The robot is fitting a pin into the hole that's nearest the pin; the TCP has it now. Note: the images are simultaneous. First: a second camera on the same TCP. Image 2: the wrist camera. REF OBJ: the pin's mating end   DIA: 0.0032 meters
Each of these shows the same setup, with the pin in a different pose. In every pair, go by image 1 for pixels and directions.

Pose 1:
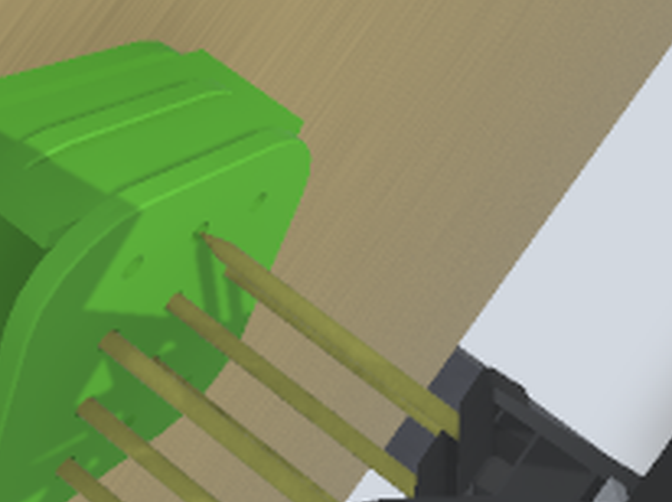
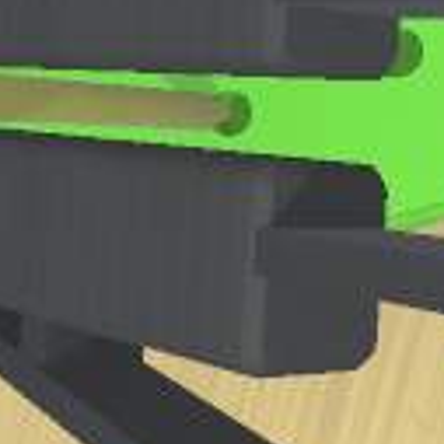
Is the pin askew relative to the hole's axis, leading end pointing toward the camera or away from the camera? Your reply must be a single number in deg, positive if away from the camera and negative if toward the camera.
0

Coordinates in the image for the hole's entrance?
(200, 232)

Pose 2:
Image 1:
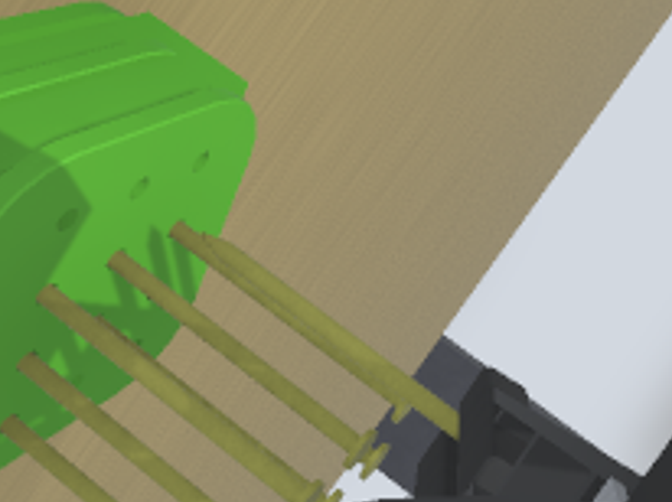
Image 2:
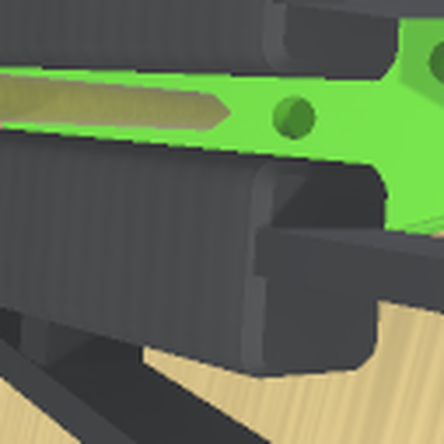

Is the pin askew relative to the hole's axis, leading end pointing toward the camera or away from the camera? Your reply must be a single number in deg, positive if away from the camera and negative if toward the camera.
0

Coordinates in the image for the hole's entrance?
(139, 188)
